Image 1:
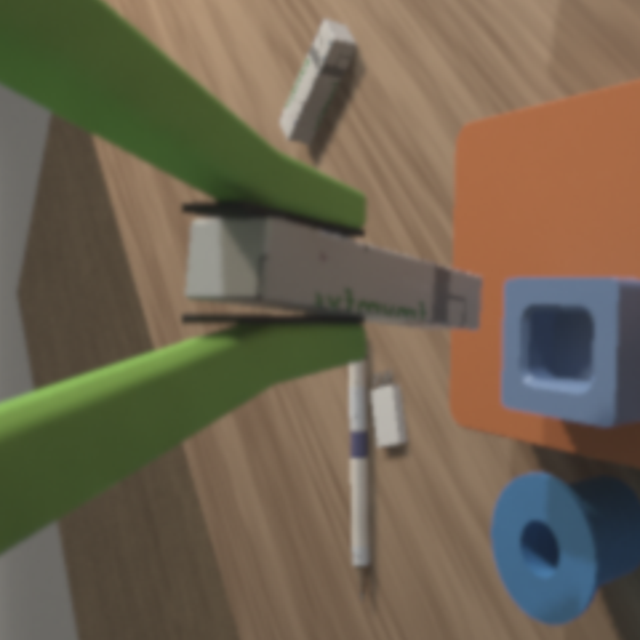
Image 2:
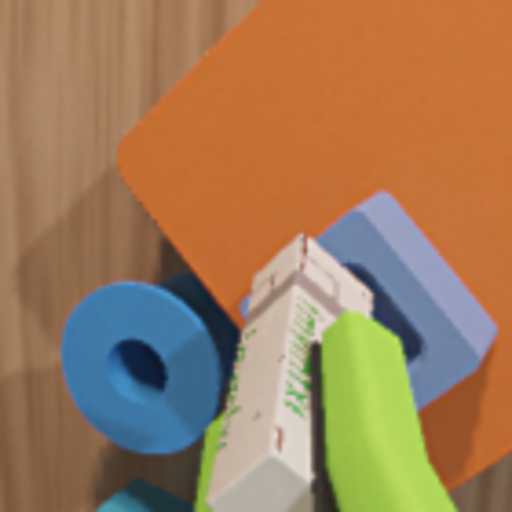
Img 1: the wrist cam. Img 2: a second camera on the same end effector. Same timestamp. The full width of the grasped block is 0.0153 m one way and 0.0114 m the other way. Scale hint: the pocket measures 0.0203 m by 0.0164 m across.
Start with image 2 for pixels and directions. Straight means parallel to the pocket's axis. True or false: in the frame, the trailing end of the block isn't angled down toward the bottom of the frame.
False
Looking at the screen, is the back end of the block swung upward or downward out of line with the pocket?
downward
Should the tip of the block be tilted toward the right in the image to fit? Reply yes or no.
yes
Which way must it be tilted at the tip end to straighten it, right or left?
right
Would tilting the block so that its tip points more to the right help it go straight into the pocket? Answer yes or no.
yes
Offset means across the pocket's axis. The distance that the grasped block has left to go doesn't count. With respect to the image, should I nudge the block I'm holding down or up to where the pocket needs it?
down
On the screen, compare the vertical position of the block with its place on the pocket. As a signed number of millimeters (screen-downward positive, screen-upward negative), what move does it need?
+15 mm
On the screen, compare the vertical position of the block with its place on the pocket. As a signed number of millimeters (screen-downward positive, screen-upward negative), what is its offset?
-15 mm
